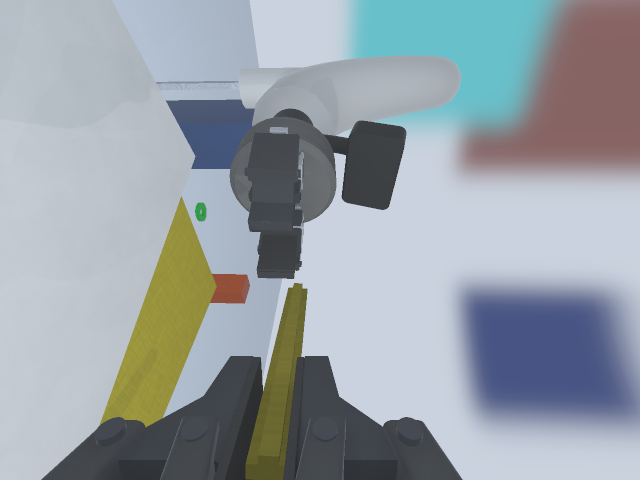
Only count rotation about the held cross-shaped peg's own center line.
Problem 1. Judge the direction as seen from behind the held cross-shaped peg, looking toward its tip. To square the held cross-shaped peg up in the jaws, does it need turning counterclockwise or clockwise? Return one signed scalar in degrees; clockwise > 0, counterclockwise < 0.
-5
